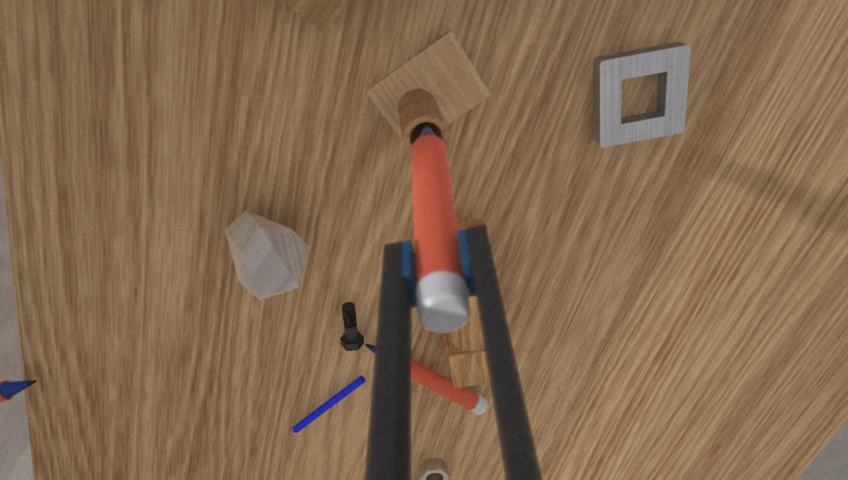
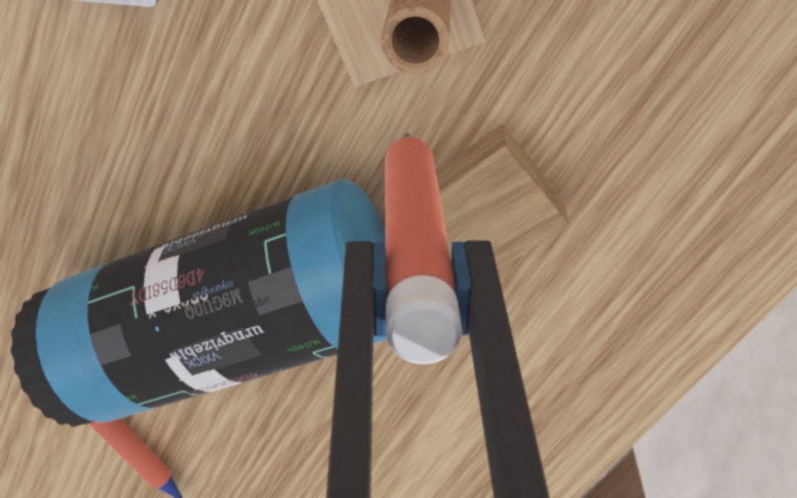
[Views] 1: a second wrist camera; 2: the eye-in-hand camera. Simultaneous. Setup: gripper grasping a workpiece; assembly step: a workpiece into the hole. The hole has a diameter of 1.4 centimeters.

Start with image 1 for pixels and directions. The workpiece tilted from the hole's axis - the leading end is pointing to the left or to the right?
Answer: Right
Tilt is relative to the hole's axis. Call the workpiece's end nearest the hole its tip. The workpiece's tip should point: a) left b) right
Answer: a
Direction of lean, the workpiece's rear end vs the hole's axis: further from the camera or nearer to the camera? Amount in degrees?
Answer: 6.1° further
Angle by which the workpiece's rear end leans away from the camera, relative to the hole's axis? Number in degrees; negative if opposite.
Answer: 6.1
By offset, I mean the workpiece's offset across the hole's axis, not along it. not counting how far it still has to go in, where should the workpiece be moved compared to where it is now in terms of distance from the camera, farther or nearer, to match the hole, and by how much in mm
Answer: farther, 15.6 mm
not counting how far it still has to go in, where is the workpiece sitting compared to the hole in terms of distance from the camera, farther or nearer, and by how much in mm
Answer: nearer, 15.6 mm
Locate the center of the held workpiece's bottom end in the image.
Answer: (426, 126)
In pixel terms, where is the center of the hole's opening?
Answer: (426, 138)
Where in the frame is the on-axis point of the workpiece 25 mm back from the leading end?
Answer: (429, 159)
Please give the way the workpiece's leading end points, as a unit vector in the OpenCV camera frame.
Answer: [-0.04, -0.60, 0.80]
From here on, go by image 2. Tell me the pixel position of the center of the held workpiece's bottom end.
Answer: (407, 135)
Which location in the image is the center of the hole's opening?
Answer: (415, 41)
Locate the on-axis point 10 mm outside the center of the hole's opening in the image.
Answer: (413, 53)
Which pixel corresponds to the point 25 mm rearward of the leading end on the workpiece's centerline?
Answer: (409, 168)
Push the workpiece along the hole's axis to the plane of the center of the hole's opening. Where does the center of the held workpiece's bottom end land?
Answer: (412, 92)
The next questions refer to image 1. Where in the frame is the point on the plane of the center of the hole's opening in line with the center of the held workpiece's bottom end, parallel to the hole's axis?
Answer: (419, 103)
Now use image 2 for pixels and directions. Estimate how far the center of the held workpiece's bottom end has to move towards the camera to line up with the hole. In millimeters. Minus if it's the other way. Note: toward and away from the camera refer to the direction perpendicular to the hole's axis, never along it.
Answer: 15.6
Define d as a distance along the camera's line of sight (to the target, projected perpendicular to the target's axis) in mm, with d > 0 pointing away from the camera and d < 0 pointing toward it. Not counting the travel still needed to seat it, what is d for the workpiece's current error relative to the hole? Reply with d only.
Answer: 15.6
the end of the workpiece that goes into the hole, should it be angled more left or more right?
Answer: right
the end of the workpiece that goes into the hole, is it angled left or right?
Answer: left
